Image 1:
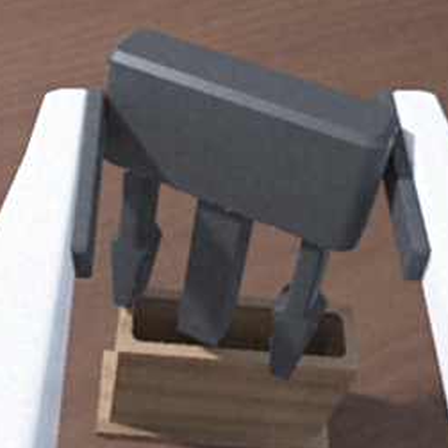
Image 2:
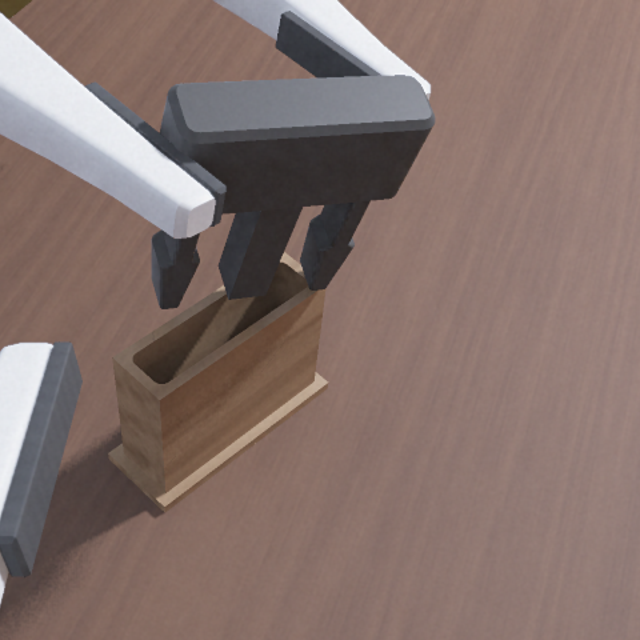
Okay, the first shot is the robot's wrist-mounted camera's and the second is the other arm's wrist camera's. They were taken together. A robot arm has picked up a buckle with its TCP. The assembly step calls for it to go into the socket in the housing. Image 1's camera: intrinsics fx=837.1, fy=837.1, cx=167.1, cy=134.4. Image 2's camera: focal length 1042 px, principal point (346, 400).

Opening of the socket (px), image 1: (239, 326)
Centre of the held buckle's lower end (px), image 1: (205, 326)
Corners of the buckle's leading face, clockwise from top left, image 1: (131, 276), (303, 350), (288, 382), (110, 302)
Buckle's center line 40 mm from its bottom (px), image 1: (244, 111)
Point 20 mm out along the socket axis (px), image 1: (263, 260)
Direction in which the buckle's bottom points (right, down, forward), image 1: [-0.10, 0.82, 0.57]
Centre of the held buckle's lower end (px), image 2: (241, 282)
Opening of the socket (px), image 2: (223, 319)
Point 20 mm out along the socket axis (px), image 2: (224, 233)
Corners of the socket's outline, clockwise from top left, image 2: (128, 358), (280, 258), (312, 283), (160, 387)
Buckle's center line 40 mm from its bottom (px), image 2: (299, 127)
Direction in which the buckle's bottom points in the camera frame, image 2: [-0.29, 0.44, 0.85]
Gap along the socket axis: 3 mm
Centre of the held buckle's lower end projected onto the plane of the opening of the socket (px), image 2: (240, 295)
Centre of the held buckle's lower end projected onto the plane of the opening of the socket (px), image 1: (202, 336)
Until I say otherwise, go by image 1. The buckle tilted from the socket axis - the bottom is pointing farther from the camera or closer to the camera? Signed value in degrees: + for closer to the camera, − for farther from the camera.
14
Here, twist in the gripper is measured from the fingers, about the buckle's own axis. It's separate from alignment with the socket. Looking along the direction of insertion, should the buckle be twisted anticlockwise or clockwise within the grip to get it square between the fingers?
anticlockwise
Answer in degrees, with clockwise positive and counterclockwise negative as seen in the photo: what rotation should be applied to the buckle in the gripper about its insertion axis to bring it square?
-25°
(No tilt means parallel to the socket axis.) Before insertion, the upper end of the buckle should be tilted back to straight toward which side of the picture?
Right
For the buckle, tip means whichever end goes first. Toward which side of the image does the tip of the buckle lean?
Right
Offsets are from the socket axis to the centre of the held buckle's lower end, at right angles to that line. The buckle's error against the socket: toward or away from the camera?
Toward
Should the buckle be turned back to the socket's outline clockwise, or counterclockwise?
counterclockwise
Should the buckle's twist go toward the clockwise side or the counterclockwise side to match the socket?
counterclockwise
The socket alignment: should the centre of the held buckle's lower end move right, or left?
Right
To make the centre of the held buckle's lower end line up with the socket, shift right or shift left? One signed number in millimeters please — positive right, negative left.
5
